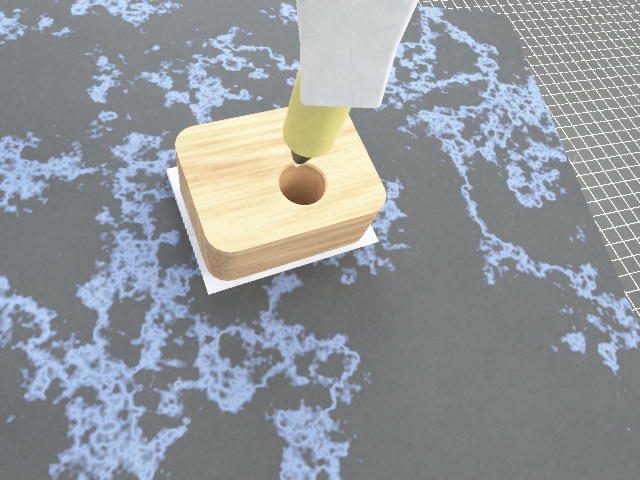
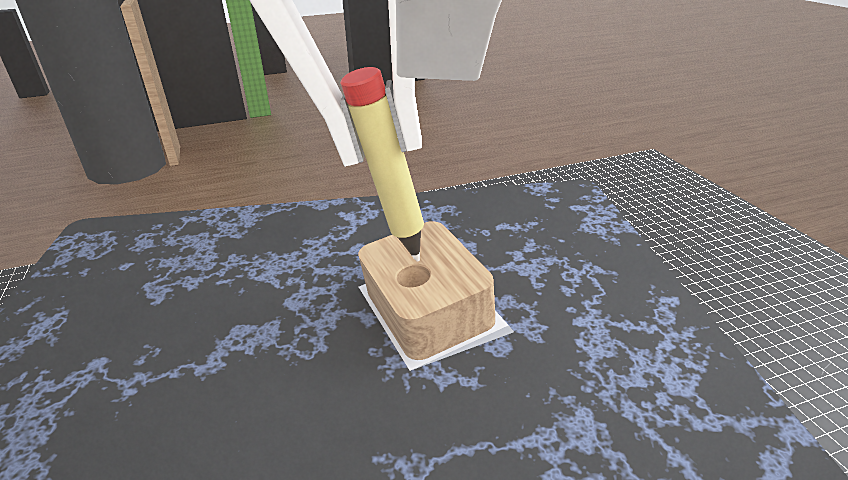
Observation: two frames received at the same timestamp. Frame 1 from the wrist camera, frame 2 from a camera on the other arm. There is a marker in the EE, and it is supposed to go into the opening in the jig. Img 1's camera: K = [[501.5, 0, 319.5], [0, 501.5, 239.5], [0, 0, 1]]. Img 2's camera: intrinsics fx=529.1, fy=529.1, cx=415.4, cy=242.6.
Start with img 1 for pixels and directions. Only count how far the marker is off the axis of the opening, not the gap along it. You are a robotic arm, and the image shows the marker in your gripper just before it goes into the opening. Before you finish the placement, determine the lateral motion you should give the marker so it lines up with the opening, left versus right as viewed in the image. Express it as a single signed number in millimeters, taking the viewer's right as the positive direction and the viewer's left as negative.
+4.4 mm
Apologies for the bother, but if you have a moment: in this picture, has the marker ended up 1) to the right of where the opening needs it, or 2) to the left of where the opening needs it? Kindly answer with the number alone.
2
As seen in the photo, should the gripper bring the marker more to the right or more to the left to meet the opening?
It should bring it more to the right.
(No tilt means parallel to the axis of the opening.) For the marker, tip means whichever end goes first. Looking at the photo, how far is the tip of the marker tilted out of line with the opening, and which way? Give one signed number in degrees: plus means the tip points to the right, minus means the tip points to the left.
-2.4°
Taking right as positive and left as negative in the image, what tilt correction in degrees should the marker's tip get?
2.4°
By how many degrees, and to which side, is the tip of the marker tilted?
2.4° to the left
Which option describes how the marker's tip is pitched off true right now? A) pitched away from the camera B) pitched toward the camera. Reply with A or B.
A
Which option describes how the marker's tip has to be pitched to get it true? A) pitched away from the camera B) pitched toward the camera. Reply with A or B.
B
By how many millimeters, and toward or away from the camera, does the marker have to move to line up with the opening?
2.8 mm toward the camera.
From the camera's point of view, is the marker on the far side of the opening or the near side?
The far side
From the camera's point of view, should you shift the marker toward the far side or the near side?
The near side
